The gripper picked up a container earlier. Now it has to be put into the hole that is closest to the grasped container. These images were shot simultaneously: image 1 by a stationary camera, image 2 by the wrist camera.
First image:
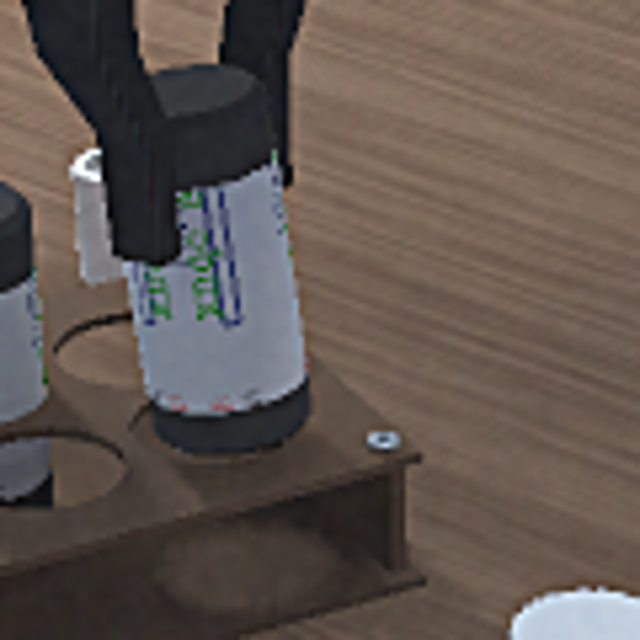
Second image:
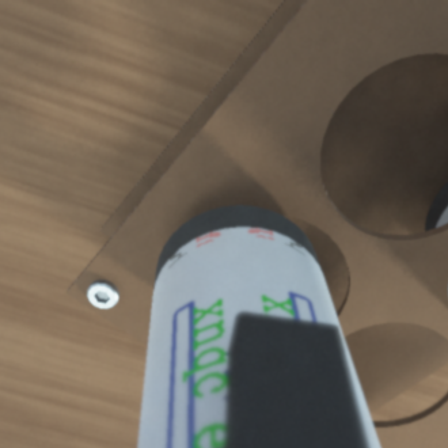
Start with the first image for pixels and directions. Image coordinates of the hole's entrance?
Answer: (214, 423)

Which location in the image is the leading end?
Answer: (234, 426)

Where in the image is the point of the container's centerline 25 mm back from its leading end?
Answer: (214, 300)

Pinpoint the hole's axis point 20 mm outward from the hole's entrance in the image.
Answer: (209, 326)

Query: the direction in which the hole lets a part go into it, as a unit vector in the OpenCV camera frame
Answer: [-0.01, 0.81, 0.58]

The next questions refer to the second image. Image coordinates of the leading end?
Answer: (237, 273)

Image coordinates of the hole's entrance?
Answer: (269, 287)

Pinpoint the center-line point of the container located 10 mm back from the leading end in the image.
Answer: (240, 305)

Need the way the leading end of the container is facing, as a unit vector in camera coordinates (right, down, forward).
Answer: [-0.07, -0.62, 0.78]

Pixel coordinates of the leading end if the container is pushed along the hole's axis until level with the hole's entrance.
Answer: (237, 265)

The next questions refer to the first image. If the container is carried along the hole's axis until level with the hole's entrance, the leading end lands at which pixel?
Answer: (235, 440)

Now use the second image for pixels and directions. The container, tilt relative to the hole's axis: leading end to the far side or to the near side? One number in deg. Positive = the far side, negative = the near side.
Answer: -1

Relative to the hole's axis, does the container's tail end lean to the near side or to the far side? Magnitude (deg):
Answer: Far side, 1 degree

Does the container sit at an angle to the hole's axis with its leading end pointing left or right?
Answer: Left

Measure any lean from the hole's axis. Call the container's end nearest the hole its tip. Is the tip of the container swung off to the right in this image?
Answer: No.

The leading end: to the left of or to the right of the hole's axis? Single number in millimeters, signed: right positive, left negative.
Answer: -6

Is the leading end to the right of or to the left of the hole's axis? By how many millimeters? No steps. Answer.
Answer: Left, 6 mm

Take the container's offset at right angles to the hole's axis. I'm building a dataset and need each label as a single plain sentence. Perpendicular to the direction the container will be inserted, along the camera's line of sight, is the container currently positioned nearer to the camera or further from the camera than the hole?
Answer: It is positioned nearer to the camera.

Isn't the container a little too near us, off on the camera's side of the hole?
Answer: Yes

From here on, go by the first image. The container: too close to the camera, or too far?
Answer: Too close

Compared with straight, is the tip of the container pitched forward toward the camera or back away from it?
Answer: The tip is pitched forward toward the camera.

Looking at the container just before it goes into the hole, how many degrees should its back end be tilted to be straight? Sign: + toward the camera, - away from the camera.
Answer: +4°
